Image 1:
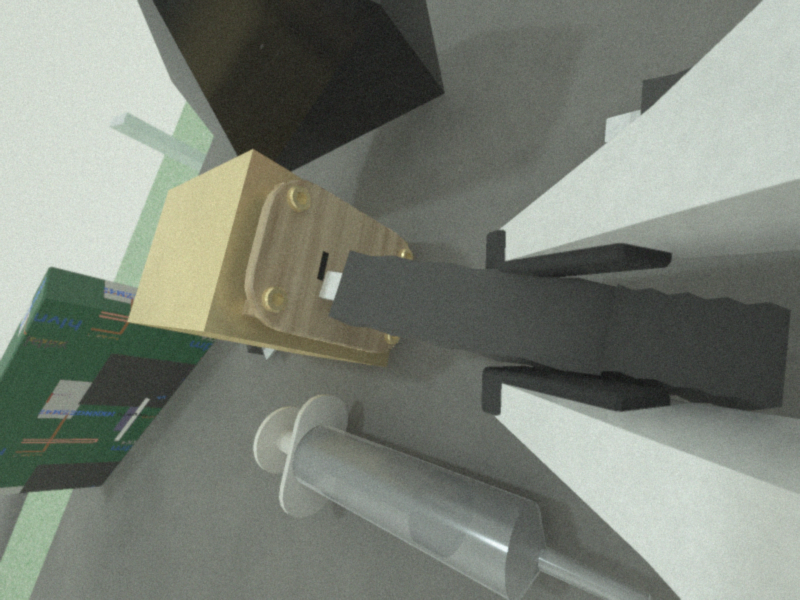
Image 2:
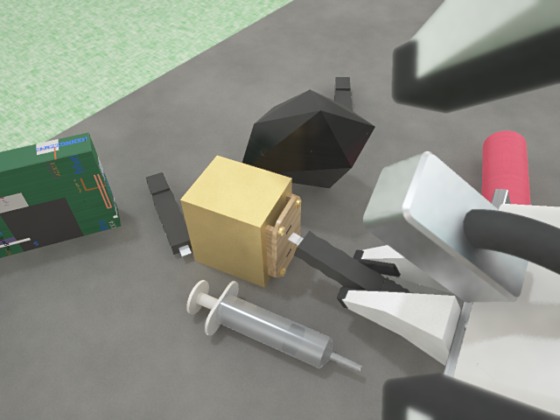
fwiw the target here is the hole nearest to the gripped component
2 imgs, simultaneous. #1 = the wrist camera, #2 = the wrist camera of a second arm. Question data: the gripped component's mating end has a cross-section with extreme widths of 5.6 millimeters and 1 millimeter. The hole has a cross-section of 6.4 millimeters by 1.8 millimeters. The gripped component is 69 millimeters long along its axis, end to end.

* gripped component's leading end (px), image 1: [324, 284]
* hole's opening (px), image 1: [323, 266]
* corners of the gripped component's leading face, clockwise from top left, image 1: [327, 270], [330, 272], [321, 298], [318, 296]
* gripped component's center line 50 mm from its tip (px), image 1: [591, 332]
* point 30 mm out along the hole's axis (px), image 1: [437, 255]
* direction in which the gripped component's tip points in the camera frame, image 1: [-0.86, -0.16, 0.48]
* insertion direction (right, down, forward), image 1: [-0.76, 0.00, 0.65]
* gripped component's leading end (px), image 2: [290, 236]
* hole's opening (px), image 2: [288, 229]
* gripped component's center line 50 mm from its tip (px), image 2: [374, 288]
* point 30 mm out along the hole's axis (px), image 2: [342, 247]
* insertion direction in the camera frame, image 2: [-0.91, -0.30, 0.30]
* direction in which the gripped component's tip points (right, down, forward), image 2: [-0.84, -0.51, 0.19]
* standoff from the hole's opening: 3.1 mm
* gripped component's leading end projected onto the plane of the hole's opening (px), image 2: [285, 234]
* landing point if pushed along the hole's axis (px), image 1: [315, 284]
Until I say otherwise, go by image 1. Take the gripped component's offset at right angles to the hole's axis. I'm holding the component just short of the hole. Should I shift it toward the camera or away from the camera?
I should shift it away from the camera.
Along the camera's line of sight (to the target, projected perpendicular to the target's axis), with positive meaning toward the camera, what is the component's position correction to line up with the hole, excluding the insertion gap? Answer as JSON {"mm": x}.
{"mm": -2.5}
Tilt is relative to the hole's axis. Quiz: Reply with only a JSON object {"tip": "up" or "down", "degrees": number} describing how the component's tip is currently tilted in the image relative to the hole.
{"tip": "up", "degrees": 10}
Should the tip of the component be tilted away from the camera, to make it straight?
Yes
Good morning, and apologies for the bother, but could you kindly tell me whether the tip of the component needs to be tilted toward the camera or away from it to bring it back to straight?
Away
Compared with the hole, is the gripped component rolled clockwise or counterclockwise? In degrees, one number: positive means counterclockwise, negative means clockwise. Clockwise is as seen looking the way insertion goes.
-3
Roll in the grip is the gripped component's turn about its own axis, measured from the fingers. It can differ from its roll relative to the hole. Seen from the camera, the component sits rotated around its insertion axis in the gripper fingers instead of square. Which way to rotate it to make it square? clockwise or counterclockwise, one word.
counterclockwise
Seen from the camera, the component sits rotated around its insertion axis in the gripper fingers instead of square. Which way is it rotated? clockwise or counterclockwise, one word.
clockwise
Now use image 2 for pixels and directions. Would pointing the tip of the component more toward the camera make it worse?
Yes
